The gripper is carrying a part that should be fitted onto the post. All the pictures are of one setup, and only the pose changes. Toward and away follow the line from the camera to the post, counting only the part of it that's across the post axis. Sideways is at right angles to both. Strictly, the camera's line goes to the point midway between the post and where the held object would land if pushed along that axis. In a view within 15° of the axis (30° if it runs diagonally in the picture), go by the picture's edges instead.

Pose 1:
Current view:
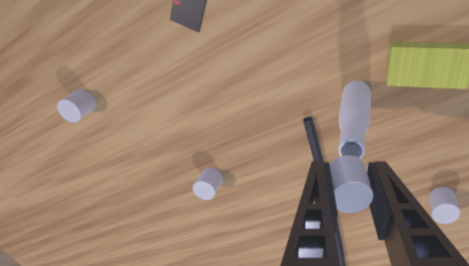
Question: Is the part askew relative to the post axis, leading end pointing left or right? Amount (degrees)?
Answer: left, 11°
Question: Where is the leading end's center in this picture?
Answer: [345, 170]
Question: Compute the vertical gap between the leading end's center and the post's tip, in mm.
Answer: 12.0 mm

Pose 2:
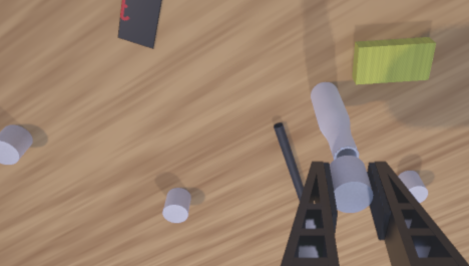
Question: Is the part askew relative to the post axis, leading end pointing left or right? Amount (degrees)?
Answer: right, 4°
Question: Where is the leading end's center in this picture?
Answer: [345, 170]
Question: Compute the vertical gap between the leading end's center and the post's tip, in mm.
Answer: 11.5 mm
